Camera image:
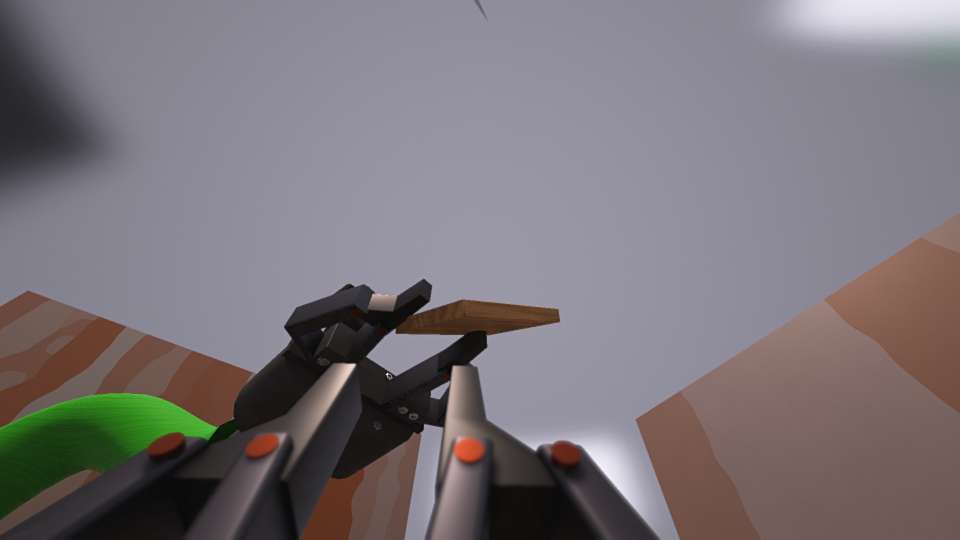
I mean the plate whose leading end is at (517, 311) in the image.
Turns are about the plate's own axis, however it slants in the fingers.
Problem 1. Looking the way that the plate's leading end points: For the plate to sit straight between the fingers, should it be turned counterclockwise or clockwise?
counterclockwise

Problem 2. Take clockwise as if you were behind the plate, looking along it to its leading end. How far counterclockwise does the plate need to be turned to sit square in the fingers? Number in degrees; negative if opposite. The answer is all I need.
32

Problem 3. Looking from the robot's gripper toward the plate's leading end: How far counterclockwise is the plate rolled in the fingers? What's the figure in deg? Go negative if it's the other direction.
-32

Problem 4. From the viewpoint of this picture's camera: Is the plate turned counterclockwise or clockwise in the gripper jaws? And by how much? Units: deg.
counterclockwise, 32°
